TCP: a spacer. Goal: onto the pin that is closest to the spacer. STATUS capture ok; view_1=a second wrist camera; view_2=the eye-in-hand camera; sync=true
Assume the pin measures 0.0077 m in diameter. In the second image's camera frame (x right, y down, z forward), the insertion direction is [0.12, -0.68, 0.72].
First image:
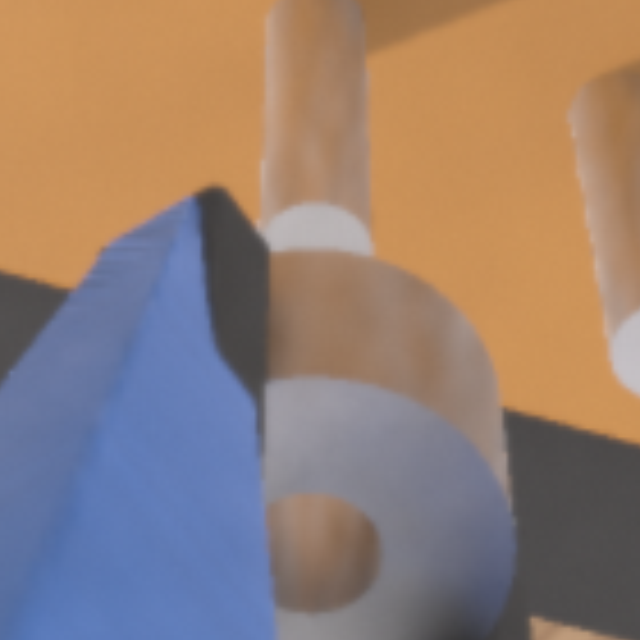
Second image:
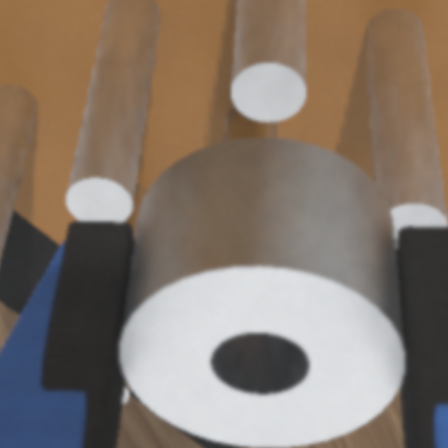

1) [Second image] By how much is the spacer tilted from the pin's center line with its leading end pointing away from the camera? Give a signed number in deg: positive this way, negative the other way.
0.0
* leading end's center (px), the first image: [311, 413]
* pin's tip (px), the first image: [315, 254]
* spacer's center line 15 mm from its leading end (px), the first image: [310, 549]
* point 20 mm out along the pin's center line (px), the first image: [314, 406]
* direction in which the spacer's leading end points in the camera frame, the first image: [0.00, -0.49, 0.87]
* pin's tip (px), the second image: [268, 93]
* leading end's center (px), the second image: [264, 231]
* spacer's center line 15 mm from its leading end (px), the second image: [260, 359]
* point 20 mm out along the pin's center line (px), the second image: [264, 228]
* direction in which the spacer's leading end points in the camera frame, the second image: [0.11, -0.68, 0.72]
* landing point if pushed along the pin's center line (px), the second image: [268, 91]
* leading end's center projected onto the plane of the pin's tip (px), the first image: [312, 255]
